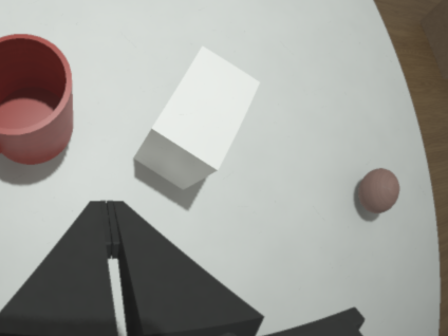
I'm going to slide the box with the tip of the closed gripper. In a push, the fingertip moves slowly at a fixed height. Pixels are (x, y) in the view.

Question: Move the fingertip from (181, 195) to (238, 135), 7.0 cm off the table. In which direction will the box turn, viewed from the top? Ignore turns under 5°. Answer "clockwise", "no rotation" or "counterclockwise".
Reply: counterclockwise
